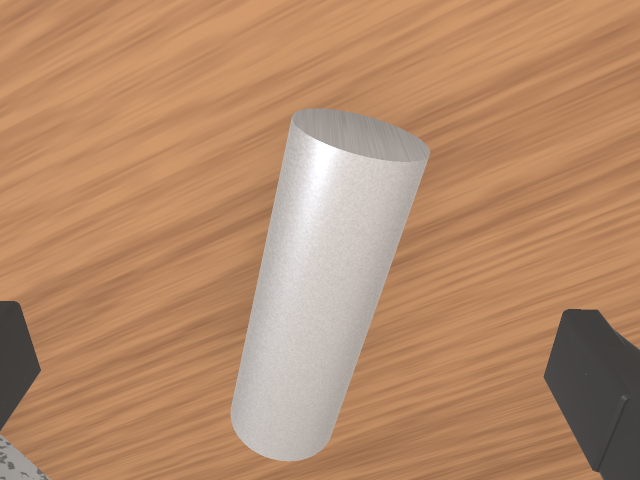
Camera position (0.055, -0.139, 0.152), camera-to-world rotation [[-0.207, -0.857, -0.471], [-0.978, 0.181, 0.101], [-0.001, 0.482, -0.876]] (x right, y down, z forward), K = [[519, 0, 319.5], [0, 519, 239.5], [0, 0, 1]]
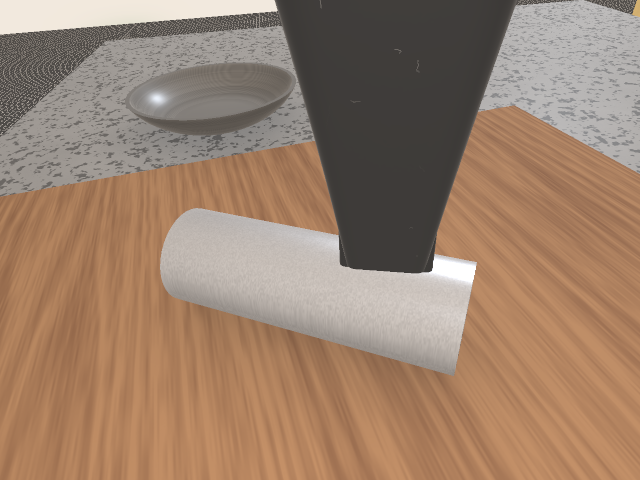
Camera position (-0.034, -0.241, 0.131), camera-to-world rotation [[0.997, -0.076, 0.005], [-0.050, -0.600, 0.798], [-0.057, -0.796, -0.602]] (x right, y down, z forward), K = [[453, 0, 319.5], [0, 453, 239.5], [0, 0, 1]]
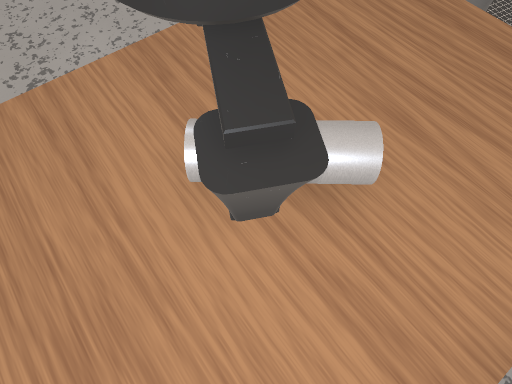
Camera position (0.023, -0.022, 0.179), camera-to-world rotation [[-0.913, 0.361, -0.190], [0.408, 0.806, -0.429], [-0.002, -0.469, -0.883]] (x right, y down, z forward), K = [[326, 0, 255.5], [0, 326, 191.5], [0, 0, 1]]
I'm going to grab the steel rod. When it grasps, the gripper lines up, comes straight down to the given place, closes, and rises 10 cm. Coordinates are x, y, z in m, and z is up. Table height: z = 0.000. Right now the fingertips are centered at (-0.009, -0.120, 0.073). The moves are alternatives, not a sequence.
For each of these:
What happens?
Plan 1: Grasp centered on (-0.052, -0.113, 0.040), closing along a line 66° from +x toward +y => The fingers miss it, and close on air.
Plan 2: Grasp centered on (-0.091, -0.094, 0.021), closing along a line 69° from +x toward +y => It slips out of the fingers as they lift.
